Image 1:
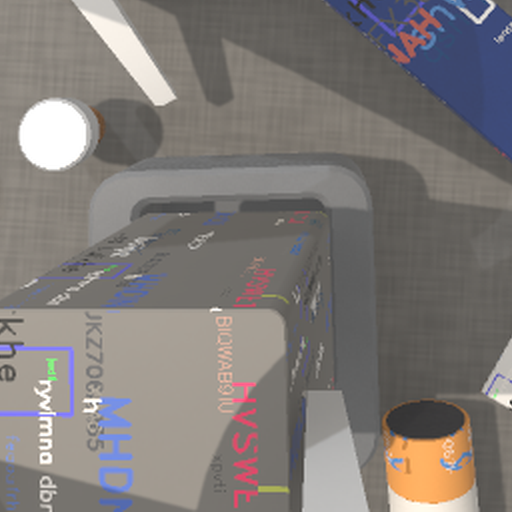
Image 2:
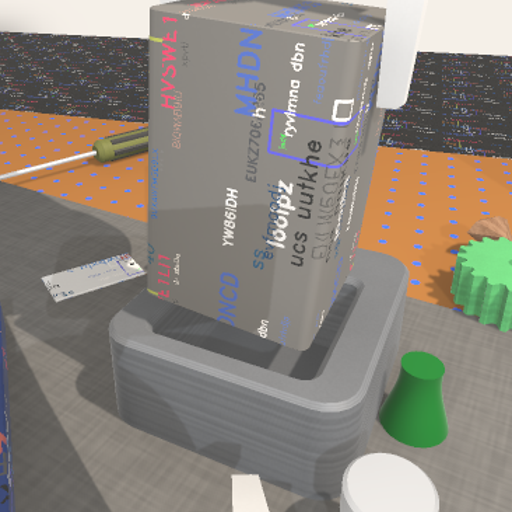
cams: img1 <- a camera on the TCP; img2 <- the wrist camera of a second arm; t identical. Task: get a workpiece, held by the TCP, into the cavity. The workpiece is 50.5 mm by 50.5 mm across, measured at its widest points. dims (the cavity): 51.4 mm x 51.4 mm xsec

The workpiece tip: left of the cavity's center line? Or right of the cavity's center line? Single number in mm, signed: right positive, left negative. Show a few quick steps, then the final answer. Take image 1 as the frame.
Tip at x=235, y=309, cavity at x=233, y=296
Gap along the axis ≈ 8.8 mm
Pushed straight in, it lands at x=239, y=298
Its miss has a component of 6.7 px right
Scale that way ≈ 3.66 px/mm
Offset = 6.7 / 3.66 = 1.8 mm
Answer: 1.8

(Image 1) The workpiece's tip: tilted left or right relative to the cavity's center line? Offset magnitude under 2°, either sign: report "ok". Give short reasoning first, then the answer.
Tip at x=235, y=309
50 mm back along its center line: x=182, y=390
If it were straight, that would be at x=206, y=394
The difference has a component of 23.4 px left
At about 5.15 px/mm, that's 23.4 / 5.15 = 4.5 mm
Its back end leans asin(4.5 / 50) = 5° that way, so its tip points right
Answer: Right
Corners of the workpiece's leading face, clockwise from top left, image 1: x=140, y=213, x=329, y=210, x=335, y=409, x=143, y=406
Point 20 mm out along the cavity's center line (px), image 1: x=223, y=321
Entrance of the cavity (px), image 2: x=259, y=302
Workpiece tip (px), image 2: x=256, y=276
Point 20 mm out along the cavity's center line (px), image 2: x=260, y=247
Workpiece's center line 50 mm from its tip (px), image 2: x=273, y=125
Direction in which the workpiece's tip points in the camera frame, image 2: [-0.07, 0.89, 0.46]
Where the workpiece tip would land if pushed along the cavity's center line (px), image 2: x=255, y=300
